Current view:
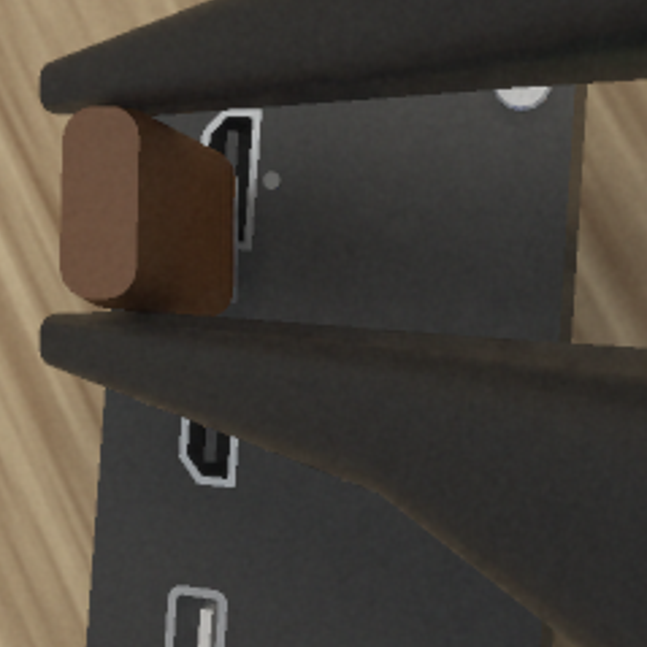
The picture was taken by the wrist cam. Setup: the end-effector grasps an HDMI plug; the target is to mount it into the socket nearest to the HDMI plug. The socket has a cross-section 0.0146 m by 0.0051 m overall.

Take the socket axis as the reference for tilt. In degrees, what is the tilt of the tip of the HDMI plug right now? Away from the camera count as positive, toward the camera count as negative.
+4°
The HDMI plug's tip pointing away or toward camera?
away
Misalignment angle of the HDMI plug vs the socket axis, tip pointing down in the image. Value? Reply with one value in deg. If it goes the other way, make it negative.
2
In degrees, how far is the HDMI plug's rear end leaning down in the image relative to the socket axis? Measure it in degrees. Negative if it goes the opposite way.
-2
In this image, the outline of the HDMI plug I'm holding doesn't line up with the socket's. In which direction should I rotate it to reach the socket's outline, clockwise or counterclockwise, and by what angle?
Clockwise, 3°.
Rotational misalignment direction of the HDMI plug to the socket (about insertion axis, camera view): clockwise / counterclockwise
counterclockwise
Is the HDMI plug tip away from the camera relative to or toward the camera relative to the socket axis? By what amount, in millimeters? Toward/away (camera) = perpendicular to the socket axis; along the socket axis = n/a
Toward, 2.5 mm
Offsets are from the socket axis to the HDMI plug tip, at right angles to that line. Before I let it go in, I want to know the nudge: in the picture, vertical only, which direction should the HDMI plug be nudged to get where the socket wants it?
Up
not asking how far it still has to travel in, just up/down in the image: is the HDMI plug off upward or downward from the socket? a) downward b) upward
a
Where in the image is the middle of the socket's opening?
[227, 178]
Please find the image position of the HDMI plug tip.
[218, 239]
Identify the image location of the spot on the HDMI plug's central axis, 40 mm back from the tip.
[126, 210]
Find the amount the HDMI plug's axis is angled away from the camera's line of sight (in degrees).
13 deg
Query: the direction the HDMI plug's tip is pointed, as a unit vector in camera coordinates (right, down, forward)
[0.30, 0.08, 0.95]
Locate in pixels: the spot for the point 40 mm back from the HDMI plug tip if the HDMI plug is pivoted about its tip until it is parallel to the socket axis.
[98, 215]
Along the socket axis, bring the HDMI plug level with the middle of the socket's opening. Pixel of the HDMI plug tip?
[232, 242]
